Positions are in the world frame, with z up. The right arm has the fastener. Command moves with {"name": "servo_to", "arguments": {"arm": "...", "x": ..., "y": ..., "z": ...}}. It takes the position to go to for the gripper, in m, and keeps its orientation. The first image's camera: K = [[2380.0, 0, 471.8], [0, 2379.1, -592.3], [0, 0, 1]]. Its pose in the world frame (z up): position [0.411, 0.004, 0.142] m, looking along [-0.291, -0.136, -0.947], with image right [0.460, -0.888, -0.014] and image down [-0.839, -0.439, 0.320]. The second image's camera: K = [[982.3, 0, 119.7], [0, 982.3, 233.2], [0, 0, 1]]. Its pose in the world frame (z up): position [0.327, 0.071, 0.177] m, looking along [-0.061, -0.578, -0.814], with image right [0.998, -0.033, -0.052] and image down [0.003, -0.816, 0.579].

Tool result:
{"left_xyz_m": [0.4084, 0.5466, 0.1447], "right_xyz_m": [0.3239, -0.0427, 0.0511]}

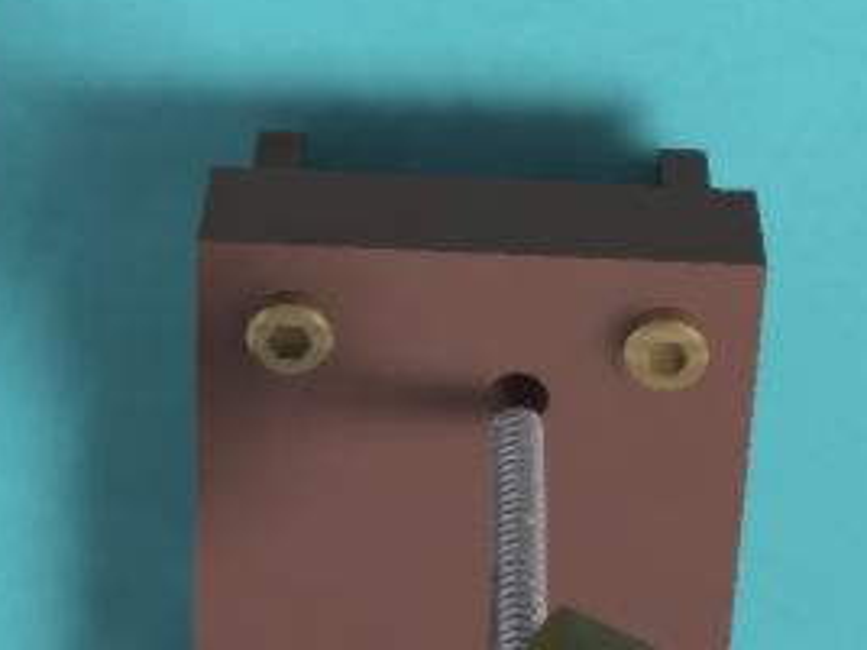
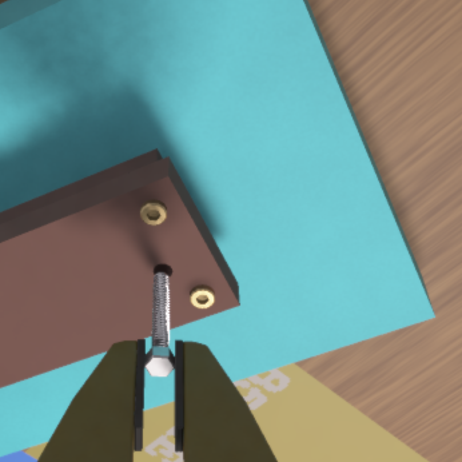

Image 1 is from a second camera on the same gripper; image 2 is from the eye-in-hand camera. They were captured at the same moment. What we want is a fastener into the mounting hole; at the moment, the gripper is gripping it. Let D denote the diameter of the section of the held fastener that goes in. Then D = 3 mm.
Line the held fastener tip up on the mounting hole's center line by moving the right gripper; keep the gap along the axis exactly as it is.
{"name": "servo_to", "arguments": {"arm": "right", "x": 0.3242, "y": -0.0425, "z": 0.0511}}
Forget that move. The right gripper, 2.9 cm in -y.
{"name": "servo_to", "arguments": {"arm": "right", "x": 0.3239, "y": -0.0717, "z": 0.0511}}
